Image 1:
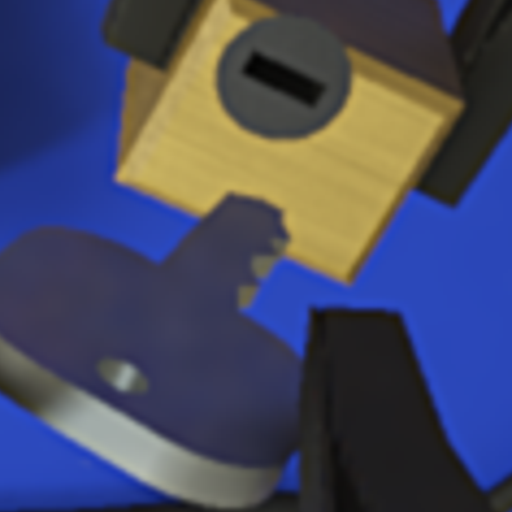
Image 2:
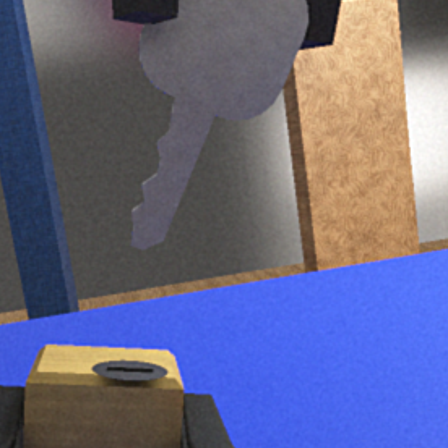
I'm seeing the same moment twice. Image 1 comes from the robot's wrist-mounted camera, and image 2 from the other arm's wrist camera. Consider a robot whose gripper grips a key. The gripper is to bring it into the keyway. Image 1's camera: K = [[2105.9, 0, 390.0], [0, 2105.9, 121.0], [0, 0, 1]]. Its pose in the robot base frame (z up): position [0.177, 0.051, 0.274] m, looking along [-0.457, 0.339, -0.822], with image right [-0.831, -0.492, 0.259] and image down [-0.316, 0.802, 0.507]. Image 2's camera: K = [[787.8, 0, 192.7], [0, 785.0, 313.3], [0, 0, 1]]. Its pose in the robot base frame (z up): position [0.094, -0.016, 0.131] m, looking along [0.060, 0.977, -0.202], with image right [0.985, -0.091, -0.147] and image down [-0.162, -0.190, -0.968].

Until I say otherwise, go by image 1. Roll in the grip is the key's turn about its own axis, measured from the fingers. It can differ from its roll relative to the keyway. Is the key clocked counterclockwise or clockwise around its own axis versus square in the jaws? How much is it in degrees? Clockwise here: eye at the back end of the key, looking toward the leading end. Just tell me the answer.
23° clockwise
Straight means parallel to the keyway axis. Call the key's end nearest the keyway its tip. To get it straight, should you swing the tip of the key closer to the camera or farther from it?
closer
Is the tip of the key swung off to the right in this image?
Yes.
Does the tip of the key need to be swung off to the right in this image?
No.
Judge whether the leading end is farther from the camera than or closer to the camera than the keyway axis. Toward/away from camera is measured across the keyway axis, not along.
farther
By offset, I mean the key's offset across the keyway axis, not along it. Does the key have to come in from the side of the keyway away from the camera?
Yes
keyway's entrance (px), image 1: [283, 79]
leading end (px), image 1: [268, 215]
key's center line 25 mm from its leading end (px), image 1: [197, 296]
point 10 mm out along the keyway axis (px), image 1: [286, 121]
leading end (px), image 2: [136, 246]
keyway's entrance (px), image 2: [130, 370]
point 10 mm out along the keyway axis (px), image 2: [133, 316]
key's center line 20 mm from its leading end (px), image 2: [178, 144]
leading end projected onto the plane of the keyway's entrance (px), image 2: [129, 364]
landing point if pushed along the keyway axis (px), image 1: [264, 112]
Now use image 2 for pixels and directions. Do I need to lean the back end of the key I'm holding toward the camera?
No.
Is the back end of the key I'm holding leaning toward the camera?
Yes.
